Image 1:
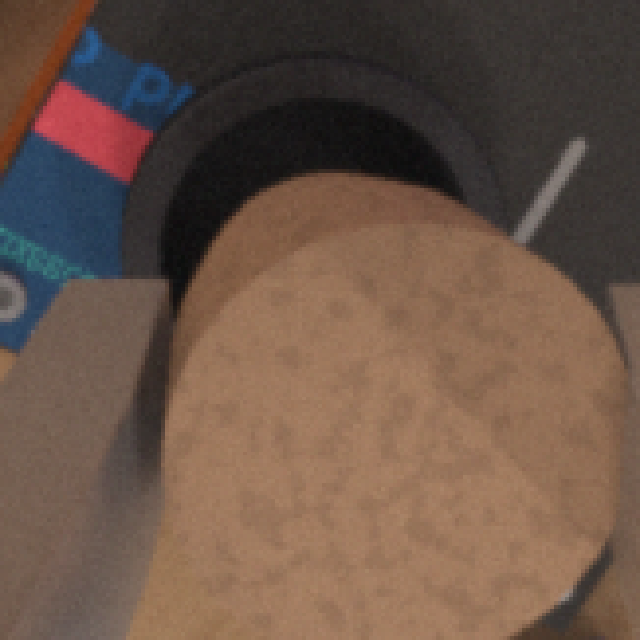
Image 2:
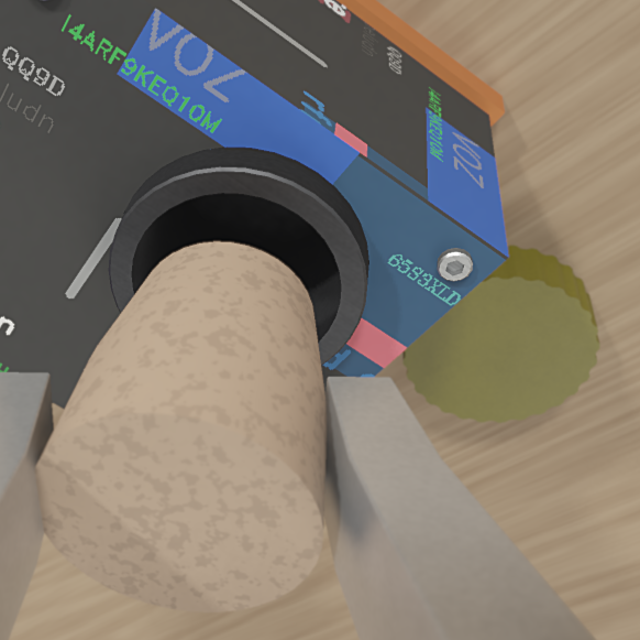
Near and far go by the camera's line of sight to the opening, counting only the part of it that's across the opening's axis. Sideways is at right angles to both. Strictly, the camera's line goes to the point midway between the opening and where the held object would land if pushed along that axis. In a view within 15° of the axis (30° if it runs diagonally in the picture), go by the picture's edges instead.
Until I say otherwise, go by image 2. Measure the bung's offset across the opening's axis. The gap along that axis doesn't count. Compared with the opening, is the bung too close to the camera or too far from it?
Too close
